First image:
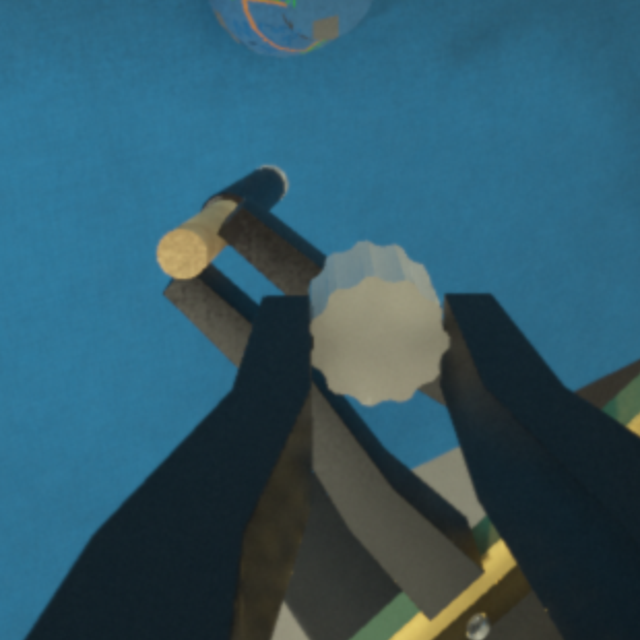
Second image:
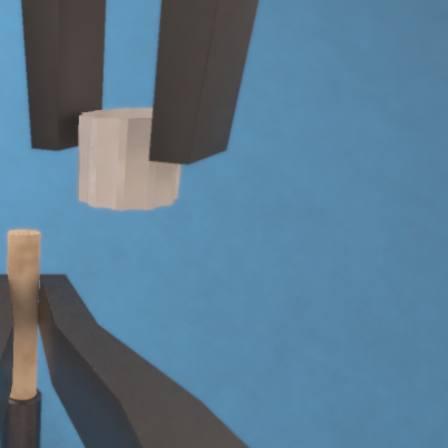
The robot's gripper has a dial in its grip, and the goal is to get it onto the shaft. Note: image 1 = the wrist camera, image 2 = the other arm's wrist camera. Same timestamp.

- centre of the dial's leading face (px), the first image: [370, 300]
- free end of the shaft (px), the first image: [182, 254]
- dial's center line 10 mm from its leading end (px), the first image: [375, 327]
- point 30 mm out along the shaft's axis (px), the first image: [132, 294]
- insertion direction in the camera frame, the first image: [0.08, -0.18, 0.98]
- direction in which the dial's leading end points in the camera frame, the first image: [0.01, -0.32, 0.95]
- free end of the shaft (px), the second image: [24, 232]
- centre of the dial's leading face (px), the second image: [125, 196]
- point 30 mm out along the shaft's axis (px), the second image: [26, 103]
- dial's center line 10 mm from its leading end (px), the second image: [129, 142]
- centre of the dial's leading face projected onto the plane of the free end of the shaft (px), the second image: [121, 255]
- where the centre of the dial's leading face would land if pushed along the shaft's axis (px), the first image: [370, 284]

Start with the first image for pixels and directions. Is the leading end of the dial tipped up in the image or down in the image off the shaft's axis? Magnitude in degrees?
up, 8°

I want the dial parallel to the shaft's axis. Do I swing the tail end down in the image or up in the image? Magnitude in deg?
up, 8°

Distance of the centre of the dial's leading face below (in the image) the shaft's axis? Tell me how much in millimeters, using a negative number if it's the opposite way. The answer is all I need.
4.5

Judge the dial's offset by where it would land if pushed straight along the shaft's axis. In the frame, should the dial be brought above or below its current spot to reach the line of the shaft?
Above

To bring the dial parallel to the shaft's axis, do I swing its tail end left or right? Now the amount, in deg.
left, 4°

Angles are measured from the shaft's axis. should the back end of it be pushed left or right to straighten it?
left
